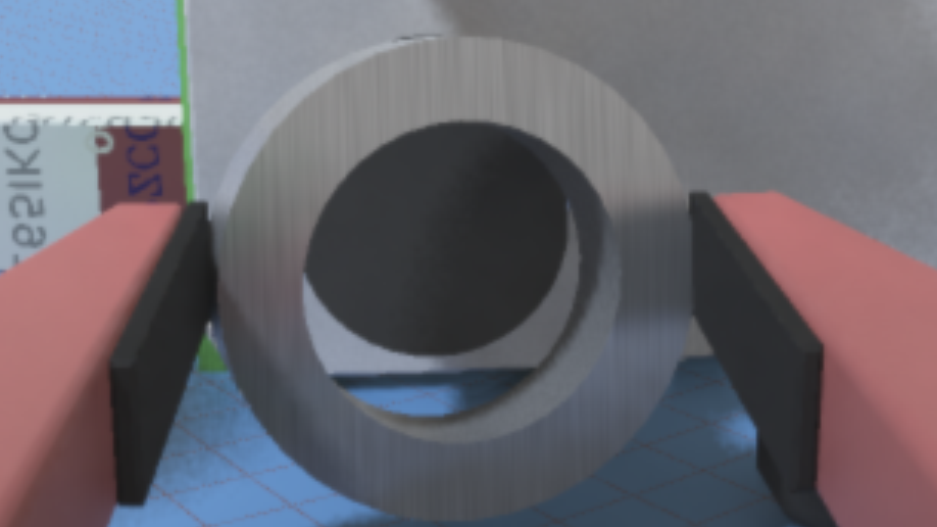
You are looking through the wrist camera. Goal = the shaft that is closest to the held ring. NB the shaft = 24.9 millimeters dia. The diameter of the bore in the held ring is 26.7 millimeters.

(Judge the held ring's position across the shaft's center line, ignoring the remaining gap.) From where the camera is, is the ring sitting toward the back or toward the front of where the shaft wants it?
back
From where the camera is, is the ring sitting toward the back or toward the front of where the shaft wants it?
back
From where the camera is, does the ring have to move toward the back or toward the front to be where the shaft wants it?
front
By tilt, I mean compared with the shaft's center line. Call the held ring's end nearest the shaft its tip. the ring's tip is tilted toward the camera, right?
no
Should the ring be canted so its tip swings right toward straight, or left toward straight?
Right
